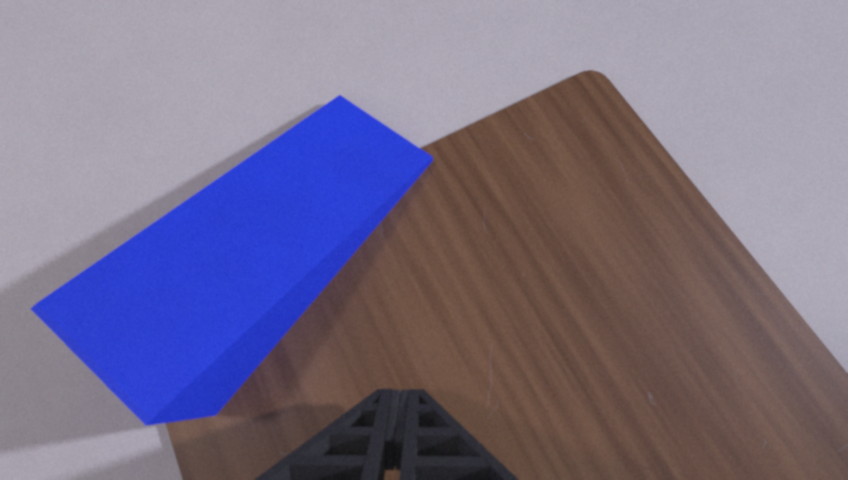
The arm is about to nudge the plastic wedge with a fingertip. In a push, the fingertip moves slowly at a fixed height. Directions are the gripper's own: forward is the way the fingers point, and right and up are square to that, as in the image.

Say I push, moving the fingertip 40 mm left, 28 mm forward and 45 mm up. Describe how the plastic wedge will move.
It slides, and turns counterclockwise by about 15° (seen from above).
